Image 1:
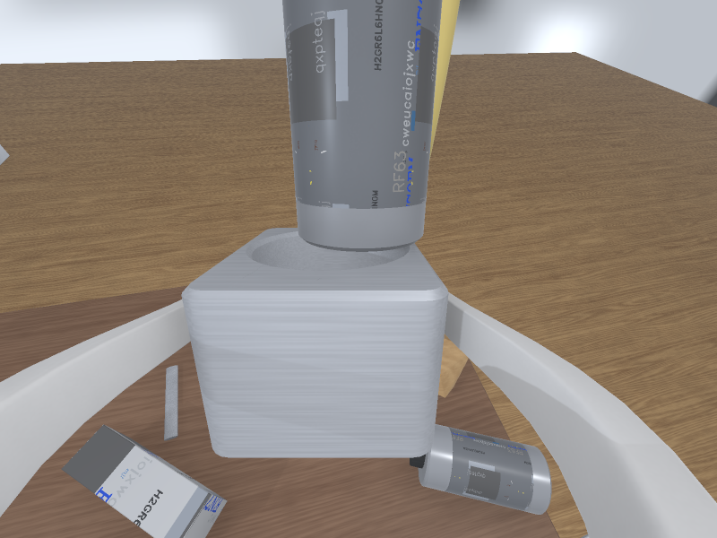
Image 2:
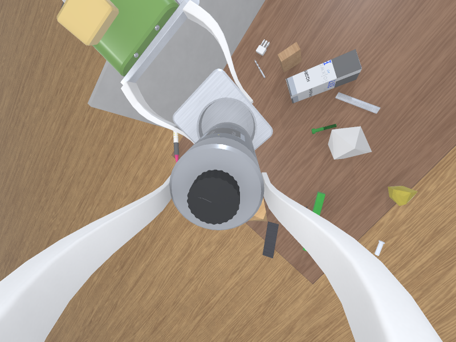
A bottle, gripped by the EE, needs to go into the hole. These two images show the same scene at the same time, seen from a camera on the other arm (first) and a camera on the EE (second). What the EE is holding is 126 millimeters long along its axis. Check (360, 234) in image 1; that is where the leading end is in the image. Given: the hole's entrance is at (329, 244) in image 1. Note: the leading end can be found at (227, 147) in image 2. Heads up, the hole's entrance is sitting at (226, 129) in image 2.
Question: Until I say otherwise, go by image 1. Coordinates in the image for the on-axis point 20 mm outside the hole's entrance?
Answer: (328, 197)
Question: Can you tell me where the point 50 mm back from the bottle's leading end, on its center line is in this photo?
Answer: (361, 118)
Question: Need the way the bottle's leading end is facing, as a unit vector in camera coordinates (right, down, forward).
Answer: [0.00, 0.94, 0.35]
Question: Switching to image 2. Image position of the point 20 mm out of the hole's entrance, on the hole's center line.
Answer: (225, 133)
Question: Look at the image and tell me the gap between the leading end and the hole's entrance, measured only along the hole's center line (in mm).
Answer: 1.0 mm
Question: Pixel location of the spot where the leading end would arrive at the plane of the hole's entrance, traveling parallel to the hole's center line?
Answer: (227, 147)
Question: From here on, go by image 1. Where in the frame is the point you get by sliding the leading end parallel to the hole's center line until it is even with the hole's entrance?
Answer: (360, 236)
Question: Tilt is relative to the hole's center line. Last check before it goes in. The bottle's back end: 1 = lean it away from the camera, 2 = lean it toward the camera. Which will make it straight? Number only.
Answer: 1
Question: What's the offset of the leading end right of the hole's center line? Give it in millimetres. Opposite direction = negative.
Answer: 14.0
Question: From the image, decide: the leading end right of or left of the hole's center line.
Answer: Right
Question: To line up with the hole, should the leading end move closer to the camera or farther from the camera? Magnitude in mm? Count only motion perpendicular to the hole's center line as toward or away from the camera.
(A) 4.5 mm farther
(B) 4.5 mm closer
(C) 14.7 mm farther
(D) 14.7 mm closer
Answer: D
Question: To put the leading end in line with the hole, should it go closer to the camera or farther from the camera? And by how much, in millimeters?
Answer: Closer, 14.7 mm
